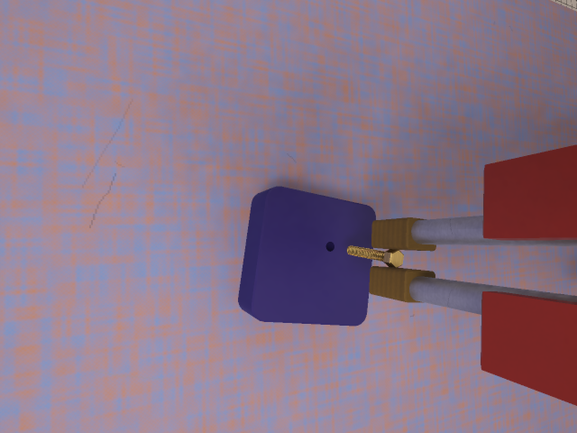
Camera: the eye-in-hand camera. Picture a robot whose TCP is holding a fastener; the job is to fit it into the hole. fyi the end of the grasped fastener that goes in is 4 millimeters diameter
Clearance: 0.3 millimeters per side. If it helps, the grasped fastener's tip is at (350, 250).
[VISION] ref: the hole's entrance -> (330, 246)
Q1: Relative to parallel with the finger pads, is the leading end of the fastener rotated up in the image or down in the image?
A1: Up
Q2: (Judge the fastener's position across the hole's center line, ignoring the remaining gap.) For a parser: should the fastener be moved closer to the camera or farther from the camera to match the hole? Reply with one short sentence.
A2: It should be moved closer to the camera.
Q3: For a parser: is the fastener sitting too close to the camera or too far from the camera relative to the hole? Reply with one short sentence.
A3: It is too far from the camera.
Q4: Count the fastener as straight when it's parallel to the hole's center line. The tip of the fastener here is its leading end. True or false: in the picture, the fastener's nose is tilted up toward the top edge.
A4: True
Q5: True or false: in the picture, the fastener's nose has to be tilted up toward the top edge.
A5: False
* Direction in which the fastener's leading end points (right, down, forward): [-0.42, -0.03, 0.91]
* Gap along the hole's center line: 10.4 mm
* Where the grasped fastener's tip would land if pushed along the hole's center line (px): (337, 249)
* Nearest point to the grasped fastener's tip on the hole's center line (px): (342, 247)
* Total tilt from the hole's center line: 5.1 deg
